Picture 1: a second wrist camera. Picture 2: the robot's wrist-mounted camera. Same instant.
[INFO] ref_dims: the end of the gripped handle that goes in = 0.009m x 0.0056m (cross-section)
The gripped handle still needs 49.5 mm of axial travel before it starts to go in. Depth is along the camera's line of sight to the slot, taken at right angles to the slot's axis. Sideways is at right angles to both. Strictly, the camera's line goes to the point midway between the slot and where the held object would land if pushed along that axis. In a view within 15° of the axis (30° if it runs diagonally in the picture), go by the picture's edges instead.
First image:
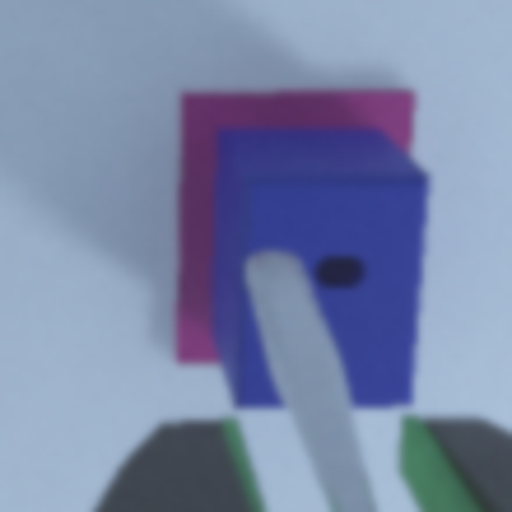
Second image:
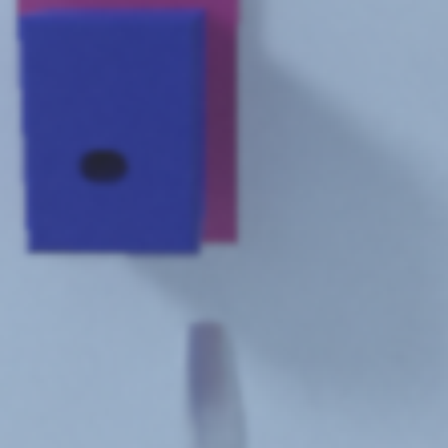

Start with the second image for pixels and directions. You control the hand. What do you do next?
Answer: Swing the gripped handle's back end 3.2° left, pivoting on its leading end. Move the gripped handle 0.0234 m left and 0.0199 m up in the image. Then guide it straight in.
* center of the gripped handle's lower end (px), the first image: (271, 261)
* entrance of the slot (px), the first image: (340, 272)
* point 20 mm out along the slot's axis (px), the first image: (363, 307)
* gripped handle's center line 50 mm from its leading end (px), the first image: (315, 397)
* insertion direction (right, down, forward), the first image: [-0.03, -0.27, 0.96]
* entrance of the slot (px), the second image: (103, 166)
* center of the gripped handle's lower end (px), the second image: (205, 330)
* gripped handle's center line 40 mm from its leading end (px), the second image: (214, 426)
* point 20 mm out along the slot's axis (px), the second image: (91, 184)
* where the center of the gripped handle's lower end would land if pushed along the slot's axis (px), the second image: (212, 256)
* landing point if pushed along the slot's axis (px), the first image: (230, 180)
